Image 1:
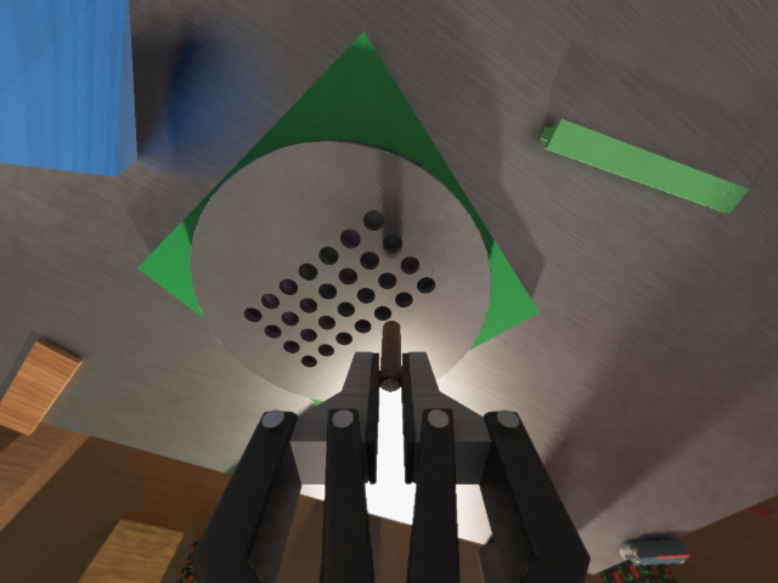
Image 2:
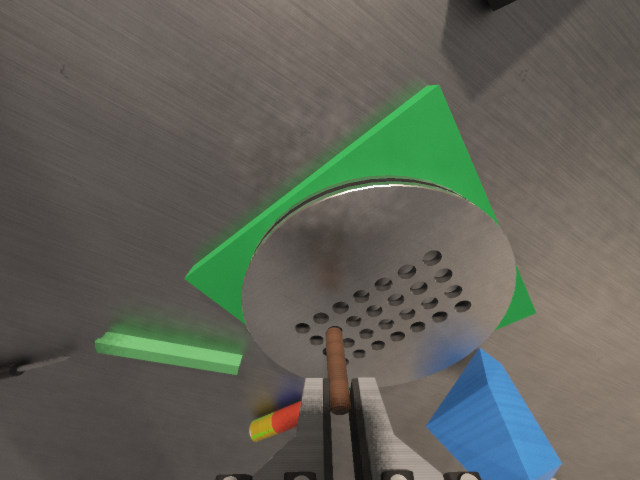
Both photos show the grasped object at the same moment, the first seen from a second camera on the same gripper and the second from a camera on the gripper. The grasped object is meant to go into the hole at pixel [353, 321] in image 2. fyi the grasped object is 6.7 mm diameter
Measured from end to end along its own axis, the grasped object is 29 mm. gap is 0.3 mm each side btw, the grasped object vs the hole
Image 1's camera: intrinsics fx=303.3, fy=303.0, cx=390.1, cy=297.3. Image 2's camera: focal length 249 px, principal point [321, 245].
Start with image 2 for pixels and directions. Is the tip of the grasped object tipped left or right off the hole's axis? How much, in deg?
Left, 1 degree

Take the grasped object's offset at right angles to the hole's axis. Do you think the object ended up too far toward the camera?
Yes

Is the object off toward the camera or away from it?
toward
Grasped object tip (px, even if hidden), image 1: [391, 326]
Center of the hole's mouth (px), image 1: [366, 295]
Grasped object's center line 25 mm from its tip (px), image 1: [390, 375]
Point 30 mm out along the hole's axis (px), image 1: [359, 344]
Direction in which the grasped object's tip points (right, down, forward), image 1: [0.02, -0.51, 0.86]
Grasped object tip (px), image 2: [333, 331]
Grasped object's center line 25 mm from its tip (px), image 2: [339, 396]
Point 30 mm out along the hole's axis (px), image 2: [364, 387]
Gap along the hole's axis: 11.5 mm
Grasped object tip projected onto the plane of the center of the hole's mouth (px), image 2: [332, 310]
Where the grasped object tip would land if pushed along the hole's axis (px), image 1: [391, 310]

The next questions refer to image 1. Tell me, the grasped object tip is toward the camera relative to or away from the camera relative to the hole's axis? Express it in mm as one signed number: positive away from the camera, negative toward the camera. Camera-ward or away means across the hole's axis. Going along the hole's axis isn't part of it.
6.1

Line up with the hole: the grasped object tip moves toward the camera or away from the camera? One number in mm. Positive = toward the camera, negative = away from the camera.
6.1
